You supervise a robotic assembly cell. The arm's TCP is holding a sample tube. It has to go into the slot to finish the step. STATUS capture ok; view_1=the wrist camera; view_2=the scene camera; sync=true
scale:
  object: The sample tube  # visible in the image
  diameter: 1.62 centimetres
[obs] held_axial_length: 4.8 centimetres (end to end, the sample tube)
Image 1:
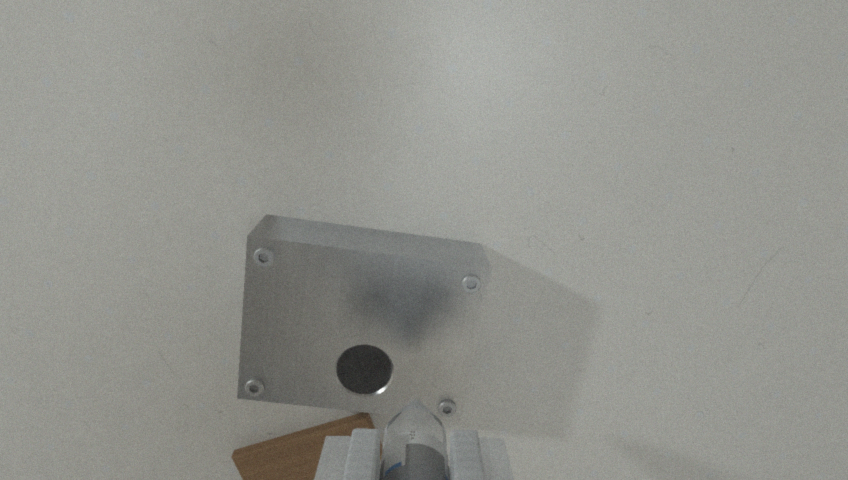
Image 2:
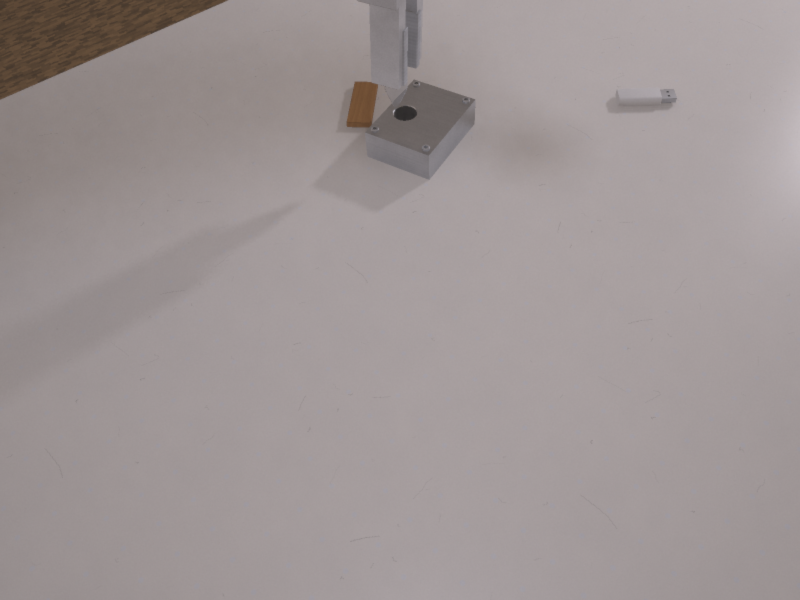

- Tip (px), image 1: [415, 405]
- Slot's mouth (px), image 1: [364, 371]
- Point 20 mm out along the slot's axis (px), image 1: [359, 409]
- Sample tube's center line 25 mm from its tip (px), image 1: [414, 462]
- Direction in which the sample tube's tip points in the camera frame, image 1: [-0.01, -0.26, 0.97]
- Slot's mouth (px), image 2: [405, 112]
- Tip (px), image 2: [395, 105]
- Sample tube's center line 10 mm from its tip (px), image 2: [395, 93]
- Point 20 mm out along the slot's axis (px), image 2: [404, 91]
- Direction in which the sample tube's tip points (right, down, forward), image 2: [-0.01, 0.62, 0.78]
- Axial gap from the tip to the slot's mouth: 1.87 cm
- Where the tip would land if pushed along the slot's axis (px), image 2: [397, 125]
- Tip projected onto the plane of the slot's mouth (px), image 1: [413, 370]

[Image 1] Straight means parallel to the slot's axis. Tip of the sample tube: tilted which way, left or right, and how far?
2° to the right

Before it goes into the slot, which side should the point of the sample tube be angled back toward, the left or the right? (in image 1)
It should be angled back toward the left.

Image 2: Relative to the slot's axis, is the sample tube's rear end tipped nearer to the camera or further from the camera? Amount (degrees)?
Further, 1 degree
